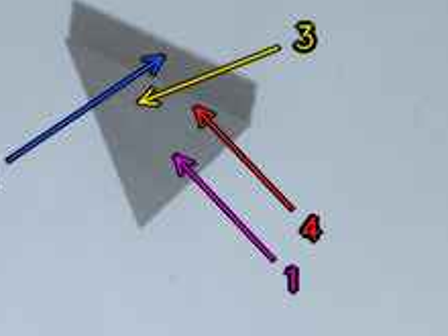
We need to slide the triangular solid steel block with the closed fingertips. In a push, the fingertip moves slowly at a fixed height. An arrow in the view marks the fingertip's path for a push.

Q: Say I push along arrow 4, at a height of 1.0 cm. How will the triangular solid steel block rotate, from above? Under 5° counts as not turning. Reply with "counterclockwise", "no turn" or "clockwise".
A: counterclockwise
